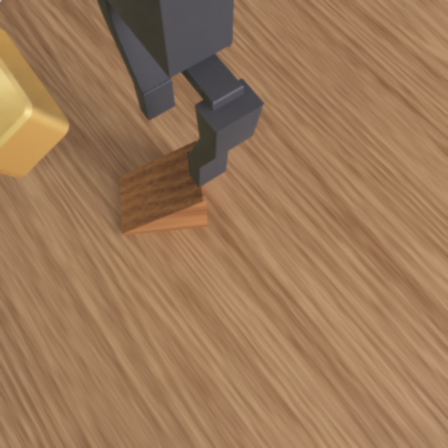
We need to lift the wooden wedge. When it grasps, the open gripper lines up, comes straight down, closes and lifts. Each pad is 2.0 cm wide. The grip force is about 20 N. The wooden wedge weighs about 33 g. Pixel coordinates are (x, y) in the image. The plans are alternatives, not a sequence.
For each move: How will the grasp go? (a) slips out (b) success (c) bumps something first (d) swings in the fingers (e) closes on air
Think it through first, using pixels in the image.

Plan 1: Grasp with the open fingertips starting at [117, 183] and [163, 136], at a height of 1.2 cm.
Way in: clear.
The fingers overlap it by 0.7 cm from their tips.
They meet a corner or a slope.
That's too steep for friction to hold.
Answer: a

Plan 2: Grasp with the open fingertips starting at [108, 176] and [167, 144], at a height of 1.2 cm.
Way in: clear.
The fingers overlap it by 0.7 cm from their tips.
They meet a corner or a slope.
That's too steep for friction to hold.
Answer: a
